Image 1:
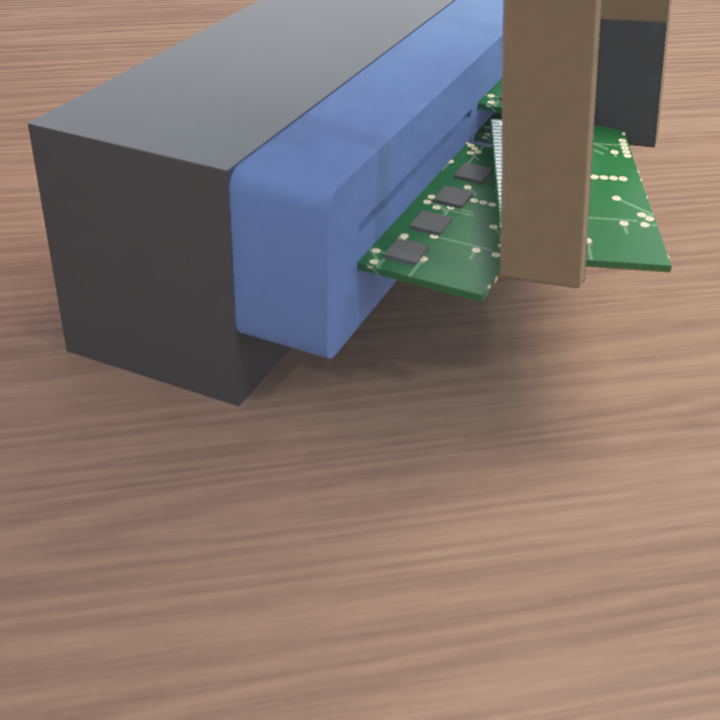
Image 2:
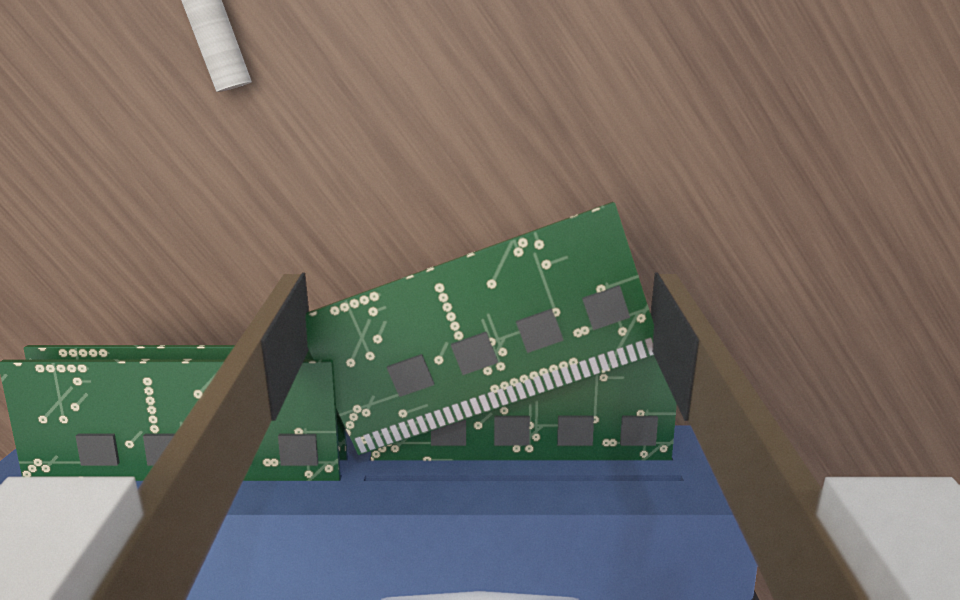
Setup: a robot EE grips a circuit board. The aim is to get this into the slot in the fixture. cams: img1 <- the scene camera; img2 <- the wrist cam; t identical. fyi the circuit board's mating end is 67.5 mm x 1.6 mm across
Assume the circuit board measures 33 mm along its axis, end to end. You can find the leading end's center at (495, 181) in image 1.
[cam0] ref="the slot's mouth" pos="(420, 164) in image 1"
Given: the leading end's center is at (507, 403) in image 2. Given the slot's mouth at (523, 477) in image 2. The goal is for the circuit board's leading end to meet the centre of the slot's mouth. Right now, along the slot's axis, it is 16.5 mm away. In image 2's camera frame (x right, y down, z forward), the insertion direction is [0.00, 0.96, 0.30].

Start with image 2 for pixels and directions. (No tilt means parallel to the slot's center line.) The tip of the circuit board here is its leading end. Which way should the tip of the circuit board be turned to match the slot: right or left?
Left
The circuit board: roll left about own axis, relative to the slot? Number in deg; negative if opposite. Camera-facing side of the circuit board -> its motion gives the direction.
0
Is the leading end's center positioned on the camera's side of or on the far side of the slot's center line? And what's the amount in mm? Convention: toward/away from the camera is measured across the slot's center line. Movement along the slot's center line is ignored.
1.6 mm to the far side
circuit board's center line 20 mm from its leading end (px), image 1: (585, 187)
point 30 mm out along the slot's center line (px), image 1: (550, 193)
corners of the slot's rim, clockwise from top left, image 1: (470, 109), (469, 118), (359, 233), (359, 223)
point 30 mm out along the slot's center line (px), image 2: (526, 346)
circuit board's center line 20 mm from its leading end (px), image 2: (473, 318)
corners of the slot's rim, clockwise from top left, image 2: (368, 475), (678, 475), (681, 480), (366, 480)
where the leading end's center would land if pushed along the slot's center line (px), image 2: (506, 473)
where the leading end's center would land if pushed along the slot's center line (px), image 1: (426, 166)
